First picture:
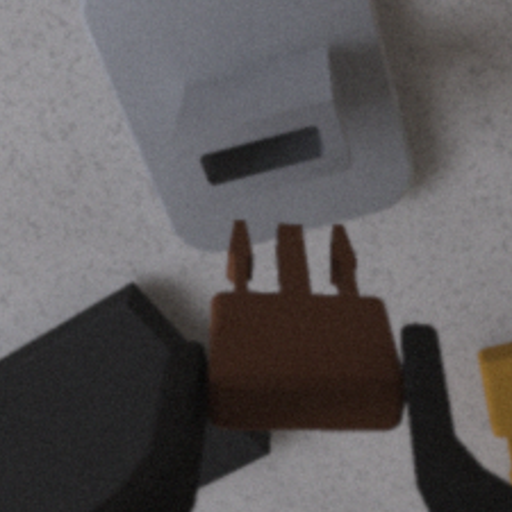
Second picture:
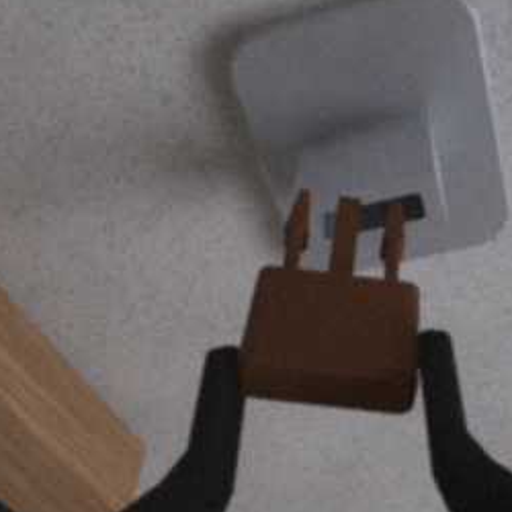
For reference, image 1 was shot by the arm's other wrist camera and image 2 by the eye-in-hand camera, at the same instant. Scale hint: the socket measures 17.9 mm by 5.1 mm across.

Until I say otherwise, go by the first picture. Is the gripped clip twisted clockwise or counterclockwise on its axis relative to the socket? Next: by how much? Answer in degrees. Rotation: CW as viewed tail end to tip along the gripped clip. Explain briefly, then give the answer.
Across its tip, its midline runs from (233, 233) to (342, 238)
Matched to the socket, that would run from (235, 251) to (341, 221)
So it's rolled about 21° clockwise
Final answer: 21° clockwise
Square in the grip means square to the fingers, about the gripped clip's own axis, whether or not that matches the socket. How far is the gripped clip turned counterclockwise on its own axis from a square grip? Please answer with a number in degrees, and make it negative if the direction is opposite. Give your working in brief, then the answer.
Across its tip, its midline runs from (233, 233) to (342, 238)
Square in the fingers, that would run from (233, 243) to (342, 229)
So it's rolled about 11° clockwise
Final answer: -11
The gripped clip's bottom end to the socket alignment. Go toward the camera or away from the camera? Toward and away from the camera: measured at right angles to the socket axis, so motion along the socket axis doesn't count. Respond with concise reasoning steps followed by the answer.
The first picture: tip at (288, 236), socket at (262, 156)
The second picture: tip at (349, 207), socket at (371, 216)
Let g be the gap along the axis, d the offset away from the first picture's camera, and s the offset to the right in the first picture
s ≈ 4.0 mm
In the first picture it looks 10.9 mm out along the axis: 0.42 g + 0.91 d - 0.03 s = 10.9
In the second picture it looks -1.4 mm out along the axis: 0.53 g - 0.84 d - 0.07 s = -1.4
Solving: g = 9.9 mm, d = 7.6 mm
Final answer: Toward
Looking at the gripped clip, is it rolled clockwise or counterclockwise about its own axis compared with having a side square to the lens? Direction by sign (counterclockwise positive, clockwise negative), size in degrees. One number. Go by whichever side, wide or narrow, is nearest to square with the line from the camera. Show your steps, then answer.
Across its tip, its midline runs from (233, 233) to (342, 238)
Square to the camera, that would run from (233, 242) to (343, 230)
So it's rolled about 10° clockwise
Final answer: -10
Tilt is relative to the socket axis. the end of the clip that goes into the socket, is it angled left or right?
left
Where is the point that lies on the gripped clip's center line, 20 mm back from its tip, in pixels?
(297, 313)
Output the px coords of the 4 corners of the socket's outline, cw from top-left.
(198, 156), (317, 124), (326, 156), (210, 186)
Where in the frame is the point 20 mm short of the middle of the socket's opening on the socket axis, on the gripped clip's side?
(258, 222)
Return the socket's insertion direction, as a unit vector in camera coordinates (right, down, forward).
[-0.05, -0.57, 0.82]
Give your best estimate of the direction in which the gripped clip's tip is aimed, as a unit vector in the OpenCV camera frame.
[-0.11, -0.55, 0.83]
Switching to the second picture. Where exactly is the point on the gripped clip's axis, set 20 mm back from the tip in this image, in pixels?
(338, 289)
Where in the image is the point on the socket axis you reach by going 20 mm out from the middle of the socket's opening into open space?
(372, 289)
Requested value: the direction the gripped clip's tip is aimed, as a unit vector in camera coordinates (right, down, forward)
[0.05, -0.65, 0.76]
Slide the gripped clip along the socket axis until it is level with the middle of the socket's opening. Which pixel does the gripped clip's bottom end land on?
(349, 175)
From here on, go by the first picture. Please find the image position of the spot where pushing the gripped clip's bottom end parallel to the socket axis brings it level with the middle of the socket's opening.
(288, 203)
